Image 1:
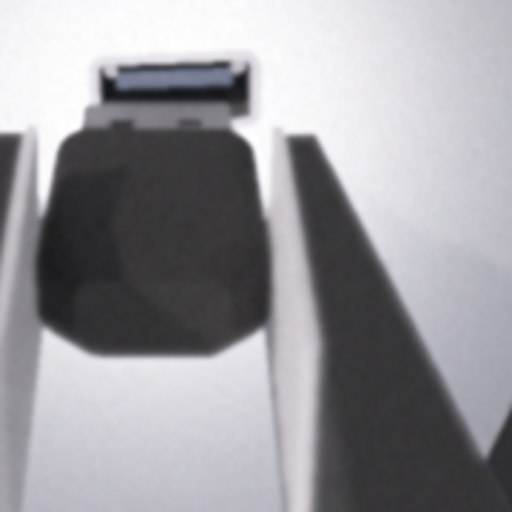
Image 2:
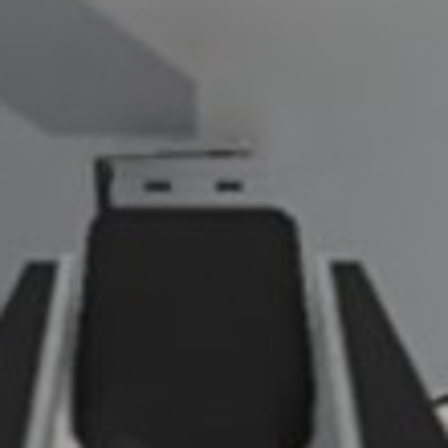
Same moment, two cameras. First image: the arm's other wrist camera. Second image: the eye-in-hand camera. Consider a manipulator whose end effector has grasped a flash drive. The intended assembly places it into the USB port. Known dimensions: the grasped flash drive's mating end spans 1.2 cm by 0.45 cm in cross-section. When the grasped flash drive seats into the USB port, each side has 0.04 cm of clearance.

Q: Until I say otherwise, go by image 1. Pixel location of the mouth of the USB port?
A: [175, 91]

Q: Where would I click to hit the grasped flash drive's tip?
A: [156, 129]

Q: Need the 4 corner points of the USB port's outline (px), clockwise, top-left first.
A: [97, 64], [251, 58], [252, 118], [100, 123]

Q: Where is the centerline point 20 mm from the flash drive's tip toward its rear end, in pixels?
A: [154, 211]

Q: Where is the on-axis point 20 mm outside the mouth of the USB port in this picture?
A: [177, 183]

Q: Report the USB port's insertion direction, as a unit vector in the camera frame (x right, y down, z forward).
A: [0.01, -0.39, 0.92]

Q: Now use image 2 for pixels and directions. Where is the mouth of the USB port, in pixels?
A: [173, 183]

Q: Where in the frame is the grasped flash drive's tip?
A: [192, 182]

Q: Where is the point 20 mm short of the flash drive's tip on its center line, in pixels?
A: [193, 304]

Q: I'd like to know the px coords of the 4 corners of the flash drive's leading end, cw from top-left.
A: [114, 155], [270, 156], [269, 209], [115, 208]

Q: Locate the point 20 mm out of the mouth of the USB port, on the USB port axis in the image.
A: [170, 284]

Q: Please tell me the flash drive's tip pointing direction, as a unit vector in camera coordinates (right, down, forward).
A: [0.00, -0.49, 0.87]

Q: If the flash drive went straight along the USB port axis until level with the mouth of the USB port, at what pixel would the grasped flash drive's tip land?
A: [192, 163]

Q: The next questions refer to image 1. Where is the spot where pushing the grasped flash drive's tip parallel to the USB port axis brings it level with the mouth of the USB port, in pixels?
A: [156, 111]

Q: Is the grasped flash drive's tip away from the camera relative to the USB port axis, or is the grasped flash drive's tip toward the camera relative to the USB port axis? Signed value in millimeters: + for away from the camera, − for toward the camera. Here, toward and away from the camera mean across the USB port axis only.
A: 1.7

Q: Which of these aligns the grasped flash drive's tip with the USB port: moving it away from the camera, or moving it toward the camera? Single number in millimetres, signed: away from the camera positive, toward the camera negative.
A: -1.7

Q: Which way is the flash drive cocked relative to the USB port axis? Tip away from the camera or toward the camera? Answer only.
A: away

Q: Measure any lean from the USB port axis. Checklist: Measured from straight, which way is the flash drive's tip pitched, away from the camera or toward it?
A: The tip is pitched 4° away from the camera.
